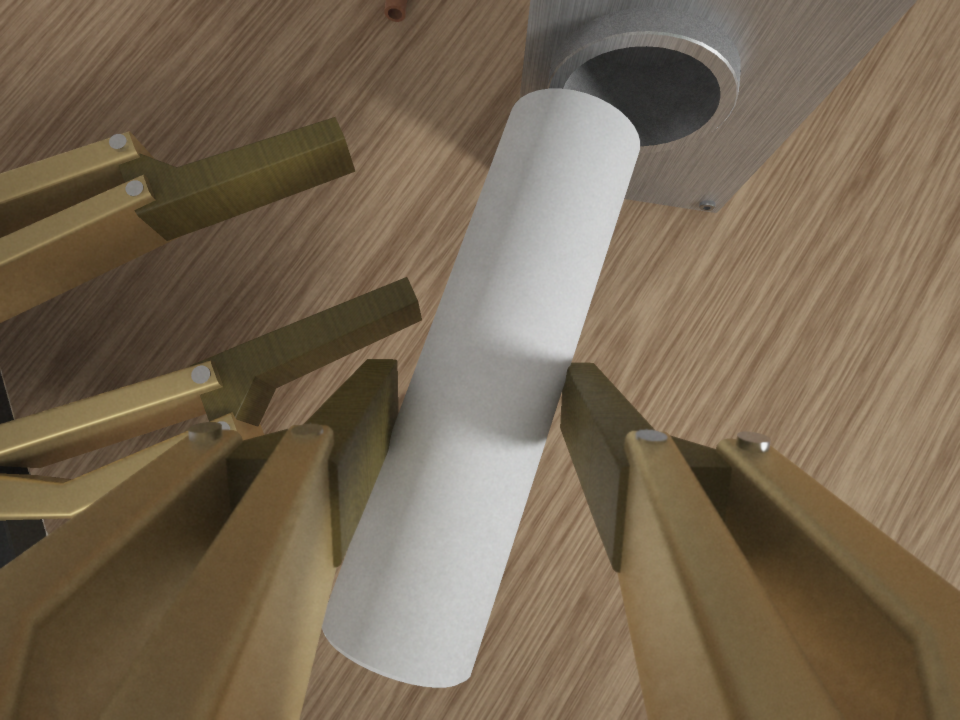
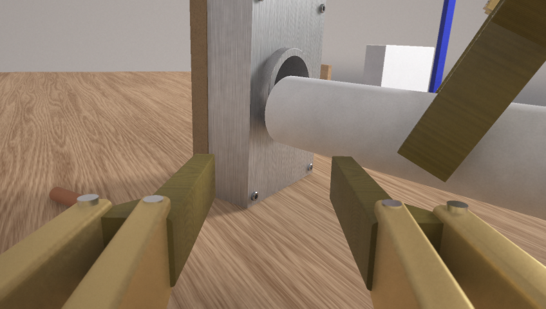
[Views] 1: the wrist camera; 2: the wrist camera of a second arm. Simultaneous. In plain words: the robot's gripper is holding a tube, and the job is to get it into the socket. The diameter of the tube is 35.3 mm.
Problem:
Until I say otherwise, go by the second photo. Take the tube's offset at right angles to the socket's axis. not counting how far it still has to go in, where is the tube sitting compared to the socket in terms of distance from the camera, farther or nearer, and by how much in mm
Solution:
nearer, 13 mm

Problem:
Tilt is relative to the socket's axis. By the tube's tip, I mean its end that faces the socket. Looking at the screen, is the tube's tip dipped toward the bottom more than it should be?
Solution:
No

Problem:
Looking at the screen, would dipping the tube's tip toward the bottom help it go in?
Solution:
Yes

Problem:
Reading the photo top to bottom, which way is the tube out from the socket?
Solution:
Toward the bottom

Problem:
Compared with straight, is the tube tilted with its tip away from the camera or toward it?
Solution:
It's tilted with its tip away from the camera.

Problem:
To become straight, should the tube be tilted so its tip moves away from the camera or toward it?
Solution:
It should be tilted so its tip moves toward the camera.

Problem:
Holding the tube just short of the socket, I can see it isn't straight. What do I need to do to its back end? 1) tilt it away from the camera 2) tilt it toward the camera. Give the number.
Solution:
1
